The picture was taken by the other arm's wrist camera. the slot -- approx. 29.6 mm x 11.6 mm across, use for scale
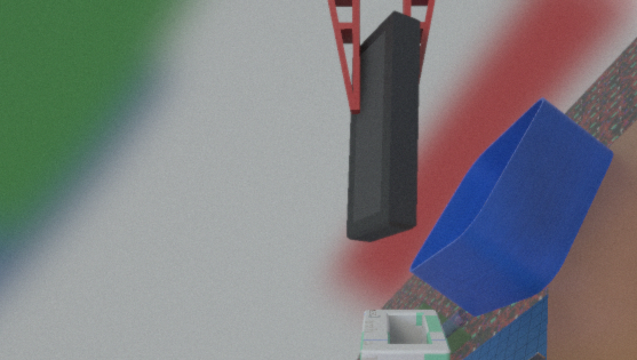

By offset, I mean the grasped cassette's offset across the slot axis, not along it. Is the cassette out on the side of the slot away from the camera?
Yes
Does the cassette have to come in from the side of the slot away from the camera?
Yes
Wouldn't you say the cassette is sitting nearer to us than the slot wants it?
No
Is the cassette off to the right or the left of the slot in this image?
The left
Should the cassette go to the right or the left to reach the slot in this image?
The right
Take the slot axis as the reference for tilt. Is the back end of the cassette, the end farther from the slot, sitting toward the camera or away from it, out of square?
Away from it
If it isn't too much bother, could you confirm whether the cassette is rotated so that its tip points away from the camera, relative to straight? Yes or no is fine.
No
